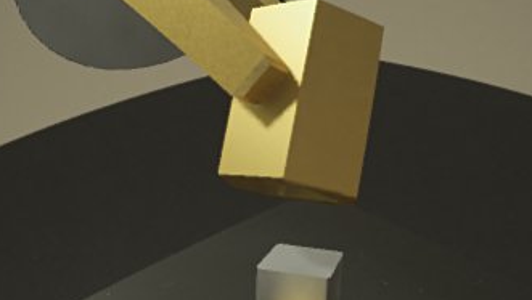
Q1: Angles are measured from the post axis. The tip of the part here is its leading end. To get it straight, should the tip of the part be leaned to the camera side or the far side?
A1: Lean it 21° to the far side.
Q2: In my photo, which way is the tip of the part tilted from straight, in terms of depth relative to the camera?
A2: Toward the camera
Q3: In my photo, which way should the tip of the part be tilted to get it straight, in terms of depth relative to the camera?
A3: Away from the camera
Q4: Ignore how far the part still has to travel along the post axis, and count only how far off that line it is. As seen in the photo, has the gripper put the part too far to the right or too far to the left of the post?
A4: It has put it too far to the left.
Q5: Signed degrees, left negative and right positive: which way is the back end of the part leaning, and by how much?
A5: +8°
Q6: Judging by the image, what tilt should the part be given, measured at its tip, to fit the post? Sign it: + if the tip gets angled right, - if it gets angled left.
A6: 8°
